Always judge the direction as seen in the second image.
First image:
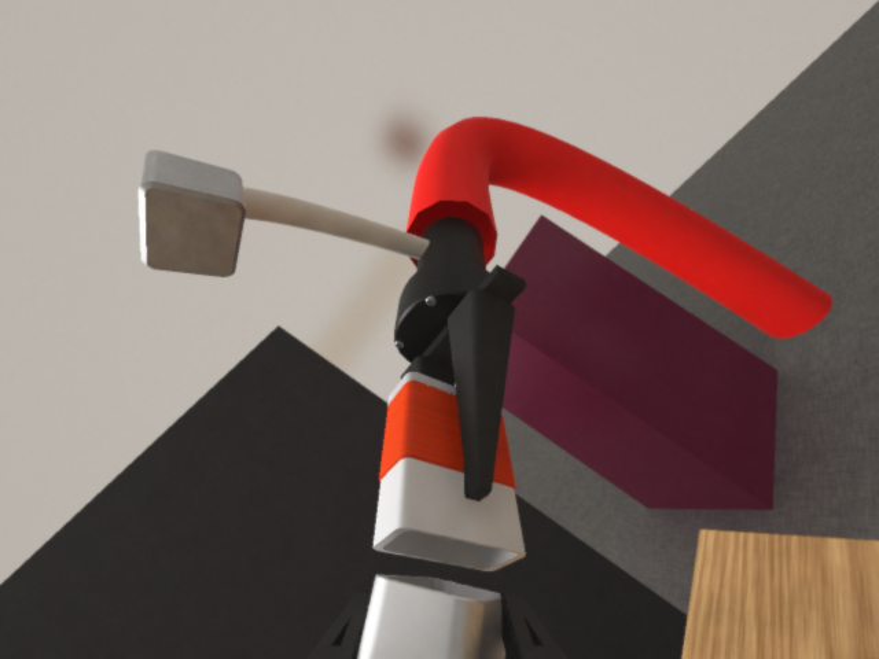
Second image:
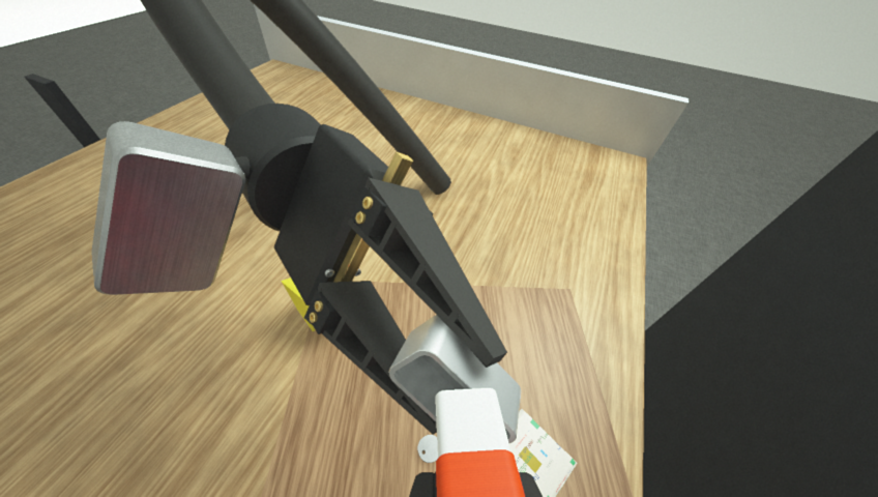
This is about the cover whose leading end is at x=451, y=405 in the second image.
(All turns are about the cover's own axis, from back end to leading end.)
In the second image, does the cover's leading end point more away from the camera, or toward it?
Toward
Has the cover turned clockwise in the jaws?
Yes
